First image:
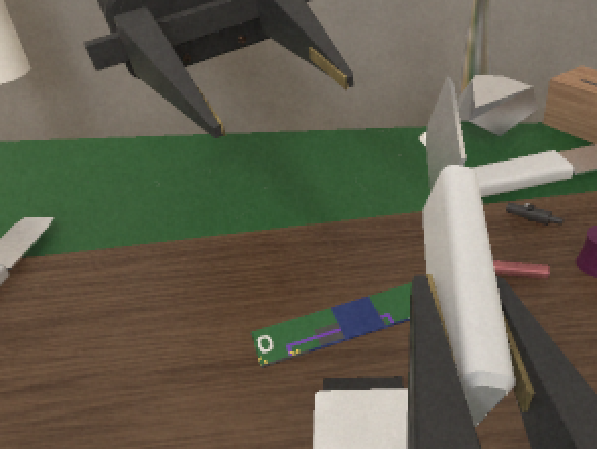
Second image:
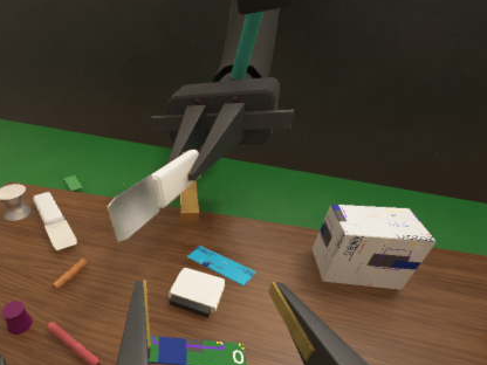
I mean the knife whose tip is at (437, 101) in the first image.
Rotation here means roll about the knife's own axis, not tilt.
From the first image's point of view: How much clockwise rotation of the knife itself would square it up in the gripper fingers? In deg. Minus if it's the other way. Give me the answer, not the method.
-9
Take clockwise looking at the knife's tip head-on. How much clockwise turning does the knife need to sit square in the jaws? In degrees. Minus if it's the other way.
9
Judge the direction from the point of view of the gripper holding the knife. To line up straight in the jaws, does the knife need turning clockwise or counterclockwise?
Counterclockwise
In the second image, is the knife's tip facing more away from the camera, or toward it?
Toward
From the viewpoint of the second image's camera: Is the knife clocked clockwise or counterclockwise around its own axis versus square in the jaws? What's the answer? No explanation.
Counterclockwise
